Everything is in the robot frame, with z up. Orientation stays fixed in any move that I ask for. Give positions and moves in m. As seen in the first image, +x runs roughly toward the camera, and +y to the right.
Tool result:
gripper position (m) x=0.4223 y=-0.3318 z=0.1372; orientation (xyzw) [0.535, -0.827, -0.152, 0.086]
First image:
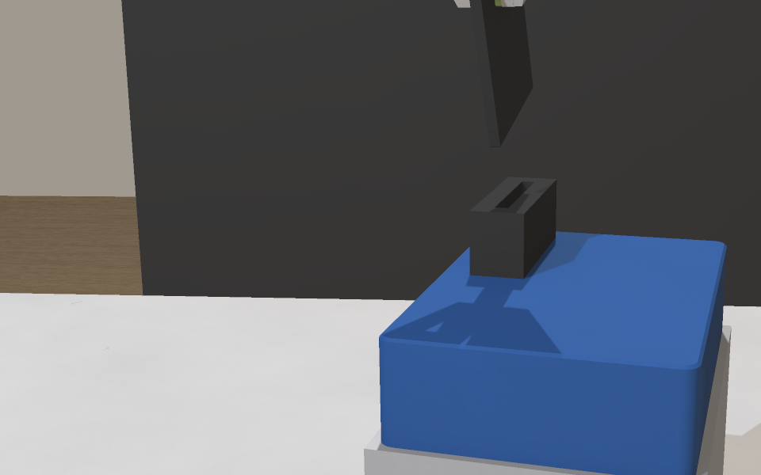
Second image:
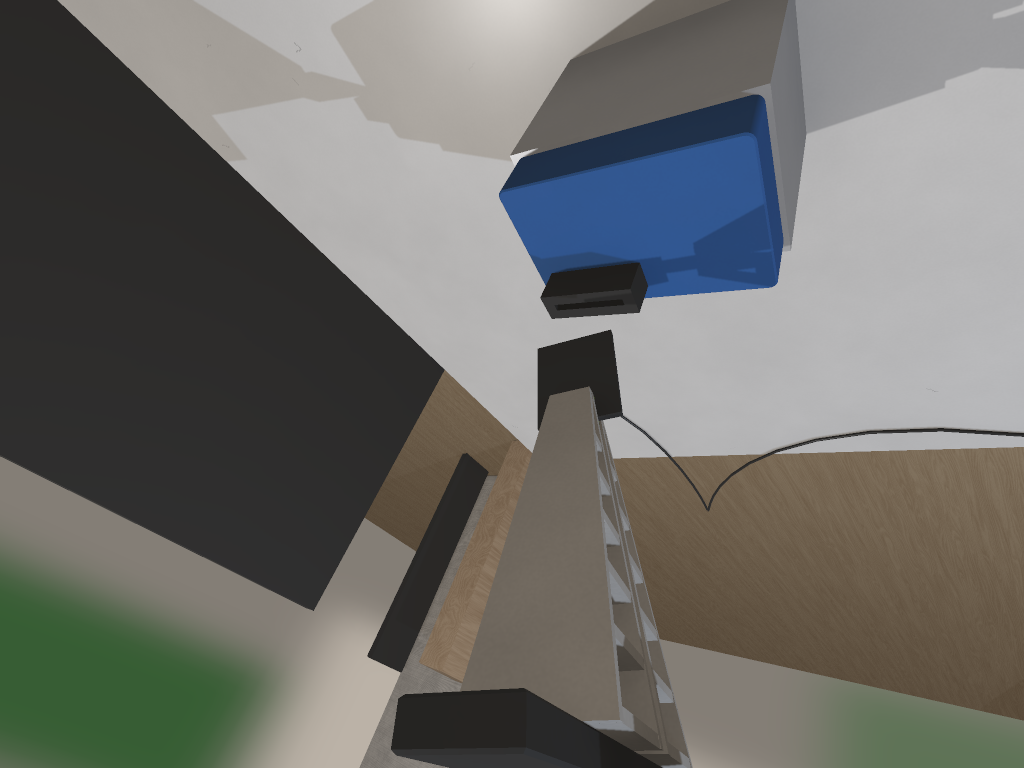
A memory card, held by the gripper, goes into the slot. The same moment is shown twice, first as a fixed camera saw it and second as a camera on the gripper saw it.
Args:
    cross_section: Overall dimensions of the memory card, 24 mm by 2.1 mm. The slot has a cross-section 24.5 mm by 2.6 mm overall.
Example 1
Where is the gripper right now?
x=0.4223 y=-0.3318 z=0.1372

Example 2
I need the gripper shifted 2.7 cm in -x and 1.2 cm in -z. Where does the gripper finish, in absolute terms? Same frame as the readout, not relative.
x=0.3953 y=-0.3318 z=0.1252
